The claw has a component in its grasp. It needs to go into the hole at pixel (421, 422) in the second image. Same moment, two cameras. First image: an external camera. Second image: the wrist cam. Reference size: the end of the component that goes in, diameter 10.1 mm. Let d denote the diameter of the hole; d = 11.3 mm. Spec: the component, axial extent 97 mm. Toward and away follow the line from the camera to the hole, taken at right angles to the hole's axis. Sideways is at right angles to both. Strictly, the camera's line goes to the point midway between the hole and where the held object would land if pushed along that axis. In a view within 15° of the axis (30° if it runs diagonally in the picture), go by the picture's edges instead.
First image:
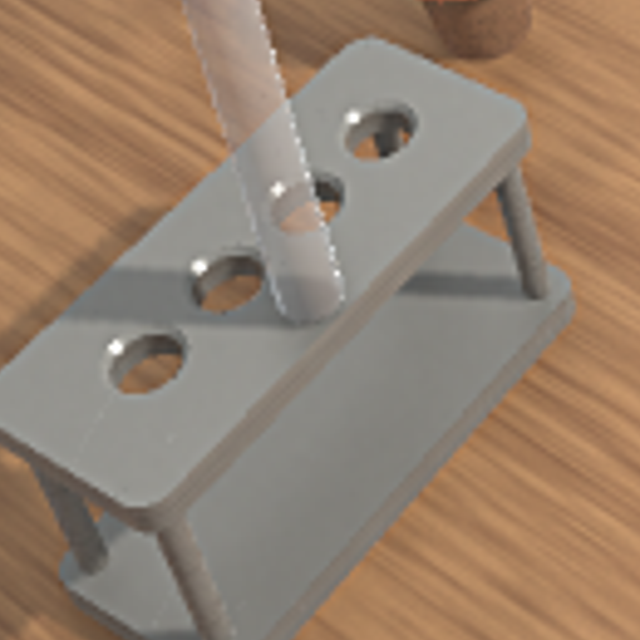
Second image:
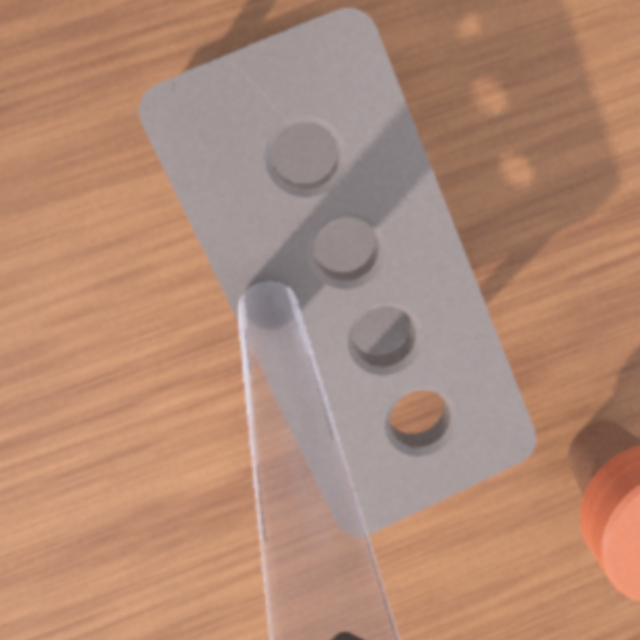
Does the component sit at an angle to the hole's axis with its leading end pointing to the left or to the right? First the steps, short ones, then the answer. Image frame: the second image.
Leading end at x=267, y=307
50 mm back along its center line: x=304, y=493
If it were straight, that would be at x=271, y=479
The difference has a component of 28.1 px to the right
At about 9.89 px/mm, that's 28.1 / 9.89 = 2.8 mm
Its tail end leans asin(2.8 / 50) = 3° that way, so its leading end points to the left
Final answer: Left
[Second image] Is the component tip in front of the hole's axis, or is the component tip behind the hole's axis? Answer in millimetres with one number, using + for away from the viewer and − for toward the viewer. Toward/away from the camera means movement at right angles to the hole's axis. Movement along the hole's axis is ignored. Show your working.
The second image: leading end at x=267, y=307, hole at x=421, y=422
The first image: leading end at x=312, y=300, hole at x=377, y=130
Let g be the gap along the axis, d the offset away from the second image's camera, and s the offset to the right in the second image
s ≈ -20.8 mm
In the second image it looks -26.9 mm out along the axis: 0.52 g + 0.84 d + 0.12 s = -26.9
In the first image it looks -17.0 mm across the axis (right is positive): 0.9 d - 0.44 s = -17.0
Solving: g = 0.0 mm, d = -29.1 mm
Final answer: -29.1
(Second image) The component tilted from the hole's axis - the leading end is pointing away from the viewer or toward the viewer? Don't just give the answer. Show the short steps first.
If it were straight, the component would be seen about 20° from end-on
It's seen about 23° from end-on
Its tail end leans 23 - 20 = 3° away from the viewer, so its leading end points toward the viewer
Final answer: Toward
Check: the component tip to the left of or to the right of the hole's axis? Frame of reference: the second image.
Left
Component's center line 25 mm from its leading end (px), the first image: x=275, y=182
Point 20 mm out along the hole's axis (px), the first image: x=350, y=45
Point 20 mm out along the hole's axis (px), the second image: x=448, y=487
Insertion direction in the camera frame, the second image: [-0.17, -0.18, 0.97]
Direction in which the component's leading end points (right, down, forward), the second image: [-0.23, -0.22, 0.95]
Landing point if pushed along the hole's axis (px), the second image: x=267, y=306
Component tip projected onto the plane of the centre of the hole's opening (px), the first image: x=313, y=302
